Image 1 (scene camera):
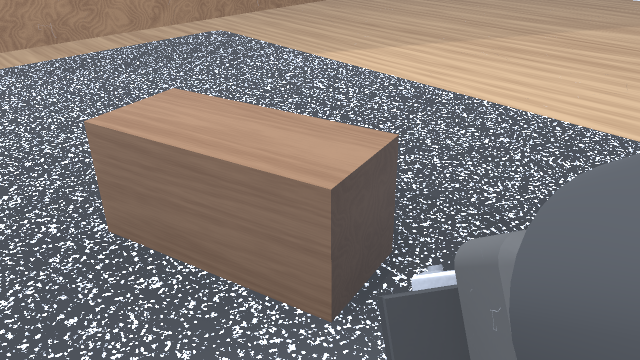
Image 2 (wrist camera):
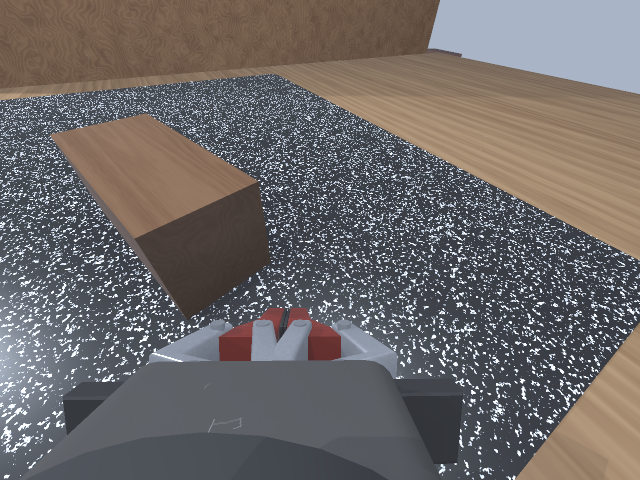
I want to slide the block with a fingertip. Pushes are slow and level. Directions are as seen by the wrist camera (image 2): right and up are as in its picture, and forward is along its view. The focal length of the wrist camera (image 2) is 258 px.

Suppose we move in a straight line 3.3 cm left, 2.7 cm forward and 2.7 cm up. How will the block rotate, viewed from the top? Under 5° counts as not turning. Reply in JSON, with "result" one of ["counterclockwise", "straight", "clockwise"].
{"result": "straight"}

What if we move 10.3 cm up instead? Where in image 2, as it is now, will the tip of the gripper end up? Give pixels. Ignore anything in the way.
(287, 92)
